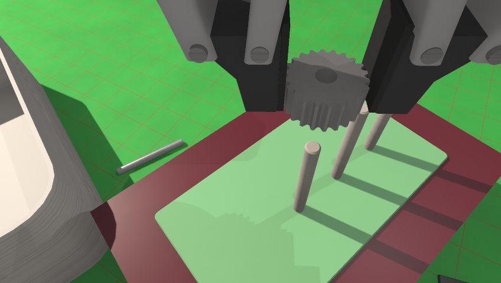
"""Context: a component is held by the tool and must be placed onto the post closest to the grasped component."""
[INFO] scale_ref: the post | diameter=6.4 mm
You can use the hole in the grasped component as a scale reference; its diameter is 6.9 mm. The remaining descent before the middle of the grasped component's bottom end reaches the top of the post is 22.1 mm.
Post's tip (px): (313, 146)
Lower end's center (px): (320, 101)
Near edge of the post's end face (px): (311, 151)
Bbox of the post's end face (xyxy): [306, 141, 319, 151]
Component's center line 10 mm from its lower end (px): (325, 78)
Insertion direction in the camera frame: [0.04, 0.59, 0.81]
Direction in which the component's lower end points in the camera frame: [0.04, 0.59, 0.81]
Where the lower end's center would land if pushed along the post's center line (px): (311, 139)
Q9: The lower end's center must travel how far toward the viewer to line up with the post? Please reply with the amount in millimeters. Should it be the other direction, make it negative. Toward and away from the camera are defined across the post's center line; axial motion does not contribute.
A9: 3.3
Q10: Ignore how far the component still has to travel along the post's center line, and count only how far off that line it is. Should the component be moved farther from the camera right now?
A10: No
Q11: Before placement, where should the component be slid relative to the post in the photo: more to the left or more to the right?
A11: It should be slid more to the right.
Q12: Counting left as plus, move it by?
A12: -1.1 mm
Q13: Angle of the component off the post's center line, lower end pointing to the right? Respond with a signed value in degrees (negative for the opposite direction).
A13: 0.0
